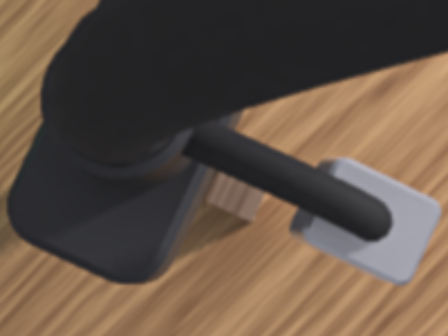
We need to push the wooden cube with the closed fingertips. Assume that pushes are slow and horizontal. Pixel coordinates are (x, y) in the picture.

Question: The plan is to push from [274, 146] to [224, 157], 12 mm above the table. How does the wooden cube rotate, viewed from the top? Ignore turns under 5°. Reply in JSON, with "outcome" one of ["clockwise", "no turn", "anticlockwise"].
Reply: {"outcome": "anticlockwise"}
